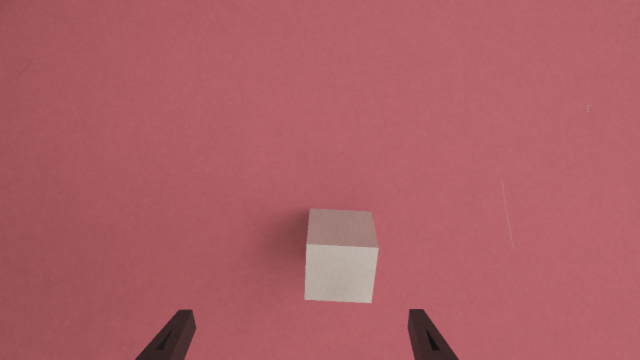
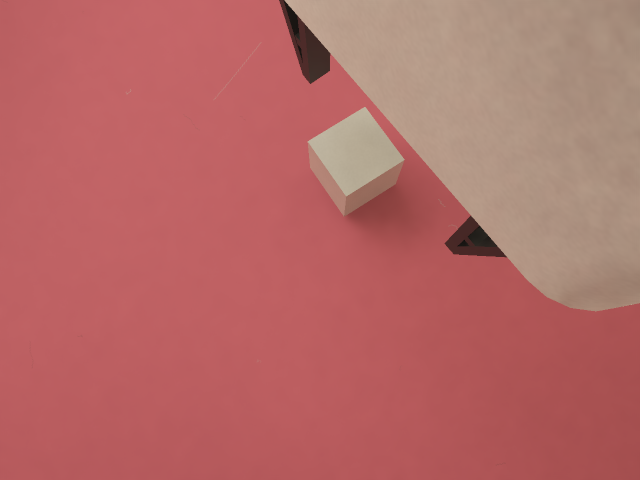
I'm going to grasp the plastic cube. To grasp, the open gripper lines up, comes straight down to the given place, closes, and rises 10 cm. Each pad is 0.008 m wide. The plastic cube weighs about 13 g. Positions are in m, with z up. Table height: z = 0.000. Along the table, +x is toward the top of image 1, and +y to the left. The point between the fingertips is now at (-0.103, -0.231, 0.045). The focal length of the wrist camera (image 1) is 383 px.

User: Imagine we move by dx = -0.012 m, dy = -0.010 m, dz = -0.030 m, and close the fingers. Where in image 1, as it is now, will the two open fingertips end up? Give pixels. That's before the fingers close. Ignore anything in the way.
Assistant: (248, 283) and (416, 283)

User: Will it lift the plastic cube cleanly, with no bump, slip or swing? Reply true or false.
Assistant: true
